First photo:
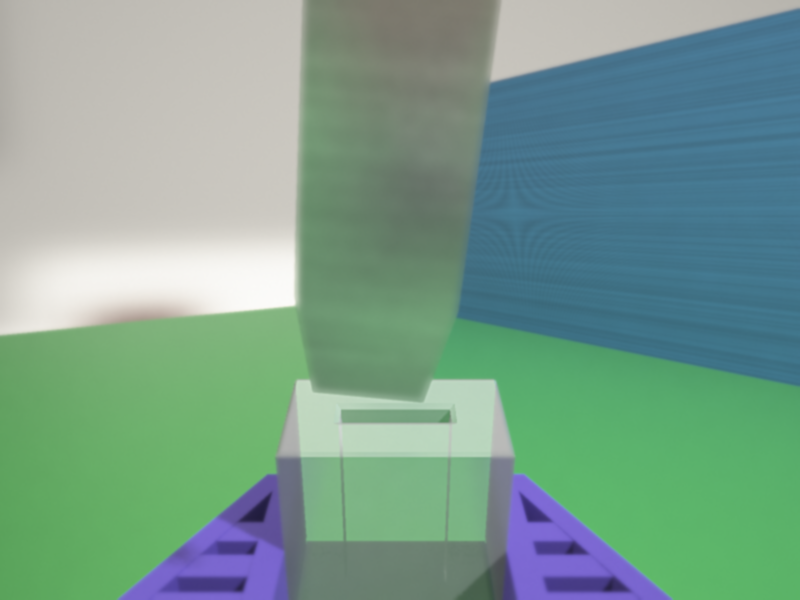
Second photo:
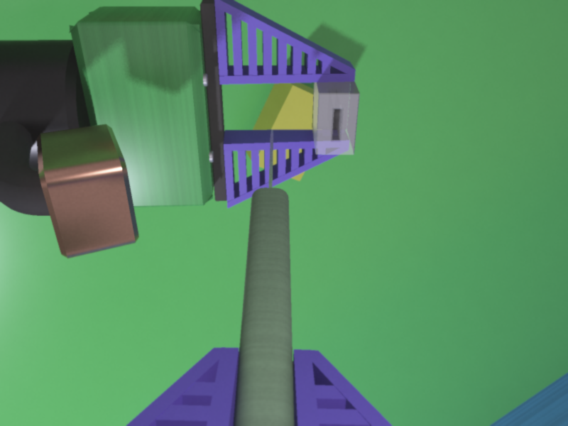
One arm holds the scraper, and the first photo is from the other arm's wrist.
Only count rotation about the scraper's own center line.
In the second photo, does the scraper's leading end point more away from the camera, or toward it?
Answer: away
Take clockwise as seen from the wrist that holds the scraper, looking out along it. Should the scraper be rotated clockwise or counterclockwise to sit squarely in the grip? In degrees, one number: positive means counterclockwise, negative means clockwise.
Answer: 0
